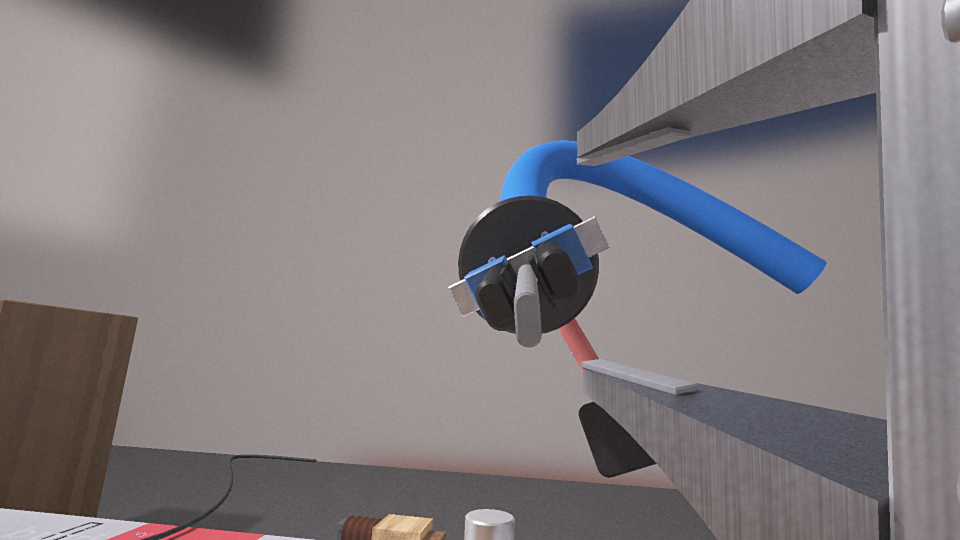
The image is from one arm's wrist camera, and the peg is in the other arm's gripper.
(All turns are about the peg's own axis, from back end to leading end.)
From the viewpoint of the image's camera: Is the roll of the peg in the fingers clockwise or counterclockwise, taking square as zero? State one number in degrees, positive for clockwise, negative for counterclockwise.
21.9

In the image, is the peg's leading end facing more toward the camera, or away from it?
toward

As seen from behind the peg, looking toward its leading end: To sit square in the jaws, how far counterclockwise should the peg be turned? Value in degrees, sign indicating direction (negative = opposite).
-21.9
